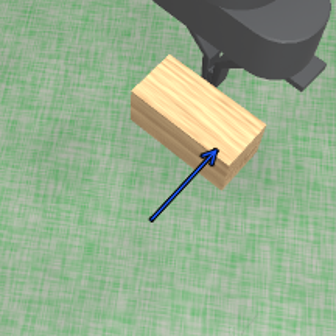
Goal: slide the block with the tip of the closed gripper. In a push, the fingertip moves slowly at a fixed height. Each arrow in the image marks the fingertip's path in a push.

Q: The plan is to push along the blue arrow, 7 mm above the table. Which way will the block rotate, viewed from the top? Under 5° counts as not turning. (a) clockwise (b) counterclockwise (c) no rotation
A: b
